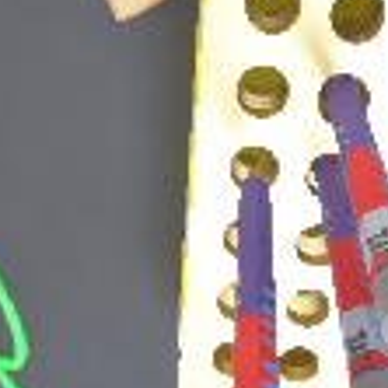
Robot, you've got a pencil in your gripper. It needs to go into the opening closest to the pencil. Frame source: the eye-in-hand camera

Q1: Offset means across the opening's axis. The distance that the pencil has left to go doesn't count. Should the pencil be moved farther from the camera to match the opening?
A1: Yes
